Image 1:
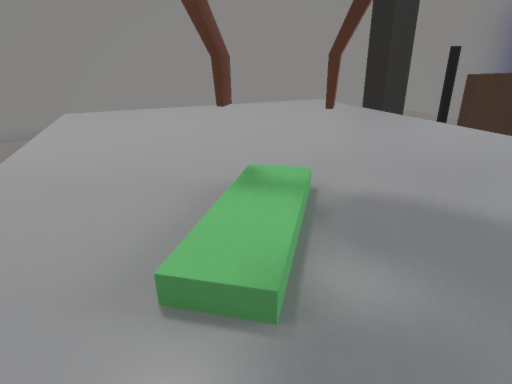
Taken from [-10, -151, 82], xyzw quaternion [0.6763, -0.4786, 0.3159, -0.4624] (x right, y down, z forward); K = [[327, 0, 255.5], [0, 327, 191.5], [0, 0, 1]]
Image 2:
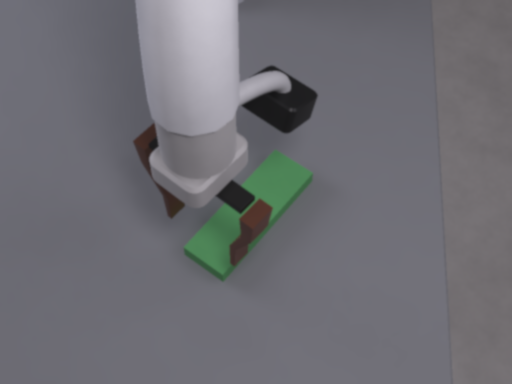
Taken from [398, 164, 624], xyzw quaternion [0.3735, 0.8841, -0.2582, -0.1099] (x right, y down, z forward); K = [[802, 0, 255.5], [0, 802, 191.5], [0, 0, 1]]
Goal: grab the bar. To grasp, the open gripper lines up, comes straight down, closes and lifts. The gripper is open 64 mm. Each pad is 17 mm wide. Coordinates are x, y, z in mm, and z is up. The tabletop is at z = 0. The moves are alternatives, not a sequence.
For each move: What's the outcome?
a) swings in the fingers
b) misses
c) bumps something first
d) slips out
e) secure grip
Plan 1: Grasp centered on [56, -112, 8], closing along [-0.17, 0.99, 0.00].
b
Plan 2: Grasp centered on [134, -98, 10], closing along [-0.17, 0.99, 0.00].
e
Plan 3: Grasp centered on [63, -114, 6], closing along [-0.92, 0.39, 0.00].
c
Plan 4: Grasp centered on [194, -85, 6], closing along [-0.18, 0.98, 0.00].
e
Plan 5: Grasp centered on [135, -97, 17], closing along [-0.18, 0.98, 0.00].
b
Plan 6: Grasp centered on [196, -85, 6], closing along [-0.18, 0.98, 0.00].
e
